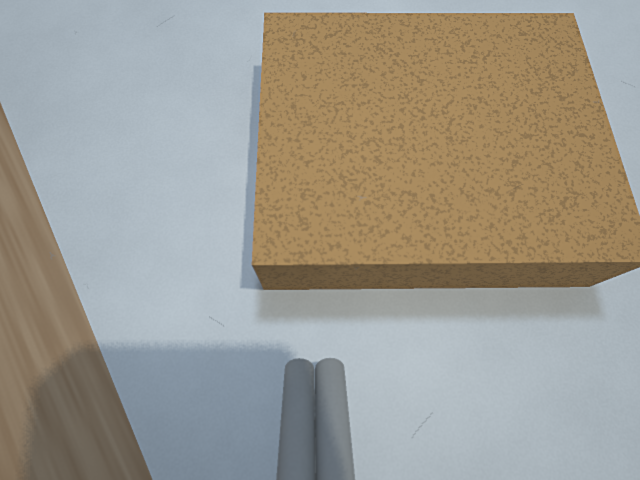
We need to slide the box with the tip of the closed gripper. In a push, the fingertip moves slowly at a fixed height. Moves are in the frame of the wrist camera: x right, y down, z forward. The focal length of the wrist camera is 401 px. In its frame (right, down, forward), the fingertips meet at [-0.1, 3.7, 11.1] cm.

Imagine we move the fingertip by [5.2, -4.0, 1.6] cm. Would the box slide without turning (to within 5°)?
No

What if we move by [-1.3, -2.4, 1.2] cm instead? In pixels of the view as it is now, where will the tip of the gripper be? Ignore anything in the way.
[271, 279]

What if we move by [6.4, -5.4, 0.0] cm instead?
[546, 176]
